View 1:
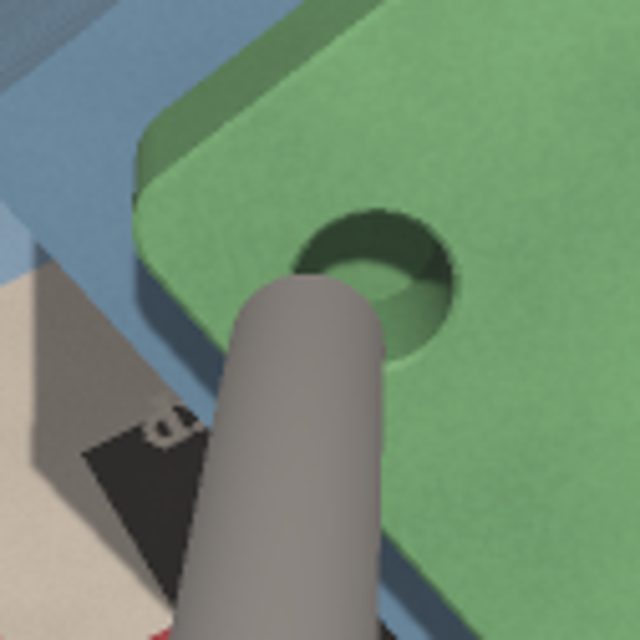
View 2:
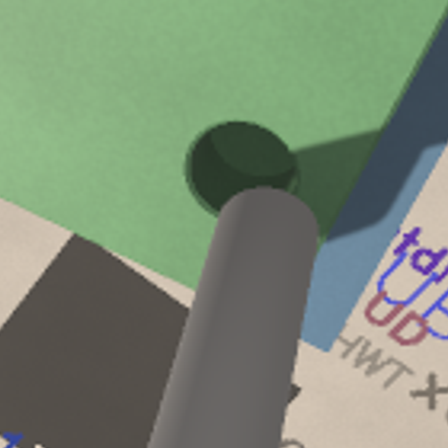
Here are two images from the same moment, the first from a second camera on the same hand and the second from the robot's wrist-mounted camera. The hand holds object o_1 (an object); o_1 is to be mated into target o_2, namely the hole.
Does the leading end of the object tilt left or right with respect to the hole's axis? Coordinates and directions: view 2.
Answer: Left
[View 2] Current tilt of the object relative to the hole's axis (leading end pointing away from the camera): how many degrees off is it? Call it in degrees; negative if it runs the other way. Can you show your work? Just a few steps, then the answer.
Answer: If it were straight, the object would be seen about 30° from end-on
It's seen about 36° from end-on
Its rear end leans 36 - 30 = 6° away from the camera, so its leading end points toward the camera
=> -6
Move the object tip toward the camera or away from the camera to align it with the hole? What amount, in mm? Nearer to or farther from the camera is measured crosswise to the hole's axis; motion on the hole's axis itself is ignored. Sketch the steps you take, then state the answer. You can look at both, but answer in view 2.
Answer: View 2: leading end at [267, 230], hole at [241, 173]
View 1: leading end at [307, 346], hole at [373, 292]
Let g be the gap along the axis, d the offset away from view 2's camera, and s the offset to the right in view 2
s ≈ 4.8 mm
In view 2 it looks 4.5 mm out along the axis: 0.47 g + 0.88 d - 0.03 s = 4.5
In view 1 it looks 2.6 mm out along the axis: 0.41 g - 0.77 d + 0.48 s = 2.6
Solving: g = 5.3 mm, d = 2.4 mm
=> Toward, 2.4 mm
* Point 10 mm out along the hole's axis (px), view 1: [387, 352]
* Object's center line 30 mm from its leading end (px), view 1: [282, 565]
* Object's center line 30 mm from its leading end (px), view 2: [219, 427]
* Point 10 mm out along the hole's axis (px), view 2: [224, 216]
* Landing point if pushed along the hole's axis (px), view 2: [276, 207]
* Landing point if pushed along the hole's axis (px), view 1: [302, 314]
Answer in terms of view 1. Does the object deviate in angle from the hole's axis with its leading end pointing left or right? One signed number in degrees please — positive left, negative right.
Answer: -6
